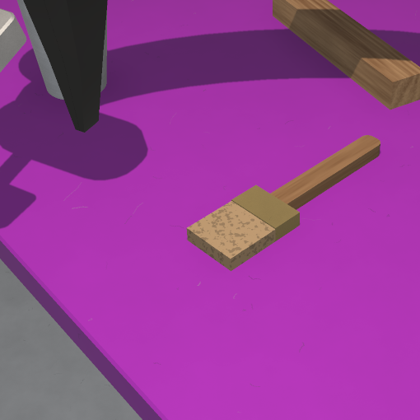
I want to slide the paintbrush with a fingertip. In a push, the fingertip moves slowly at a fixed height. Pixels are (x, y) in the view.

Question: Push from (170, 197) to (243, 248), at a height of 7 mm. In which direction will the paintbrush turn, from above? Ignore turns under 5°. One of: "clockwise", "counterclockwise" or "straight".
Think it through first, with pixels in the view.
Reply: In the view, it goes mostly right.
The center of mass is at (280, 203).
The push's line passes below the center of mass.
Pushing right, below the center of mass, turns it counterclockwise.
Answer: counterclockwise
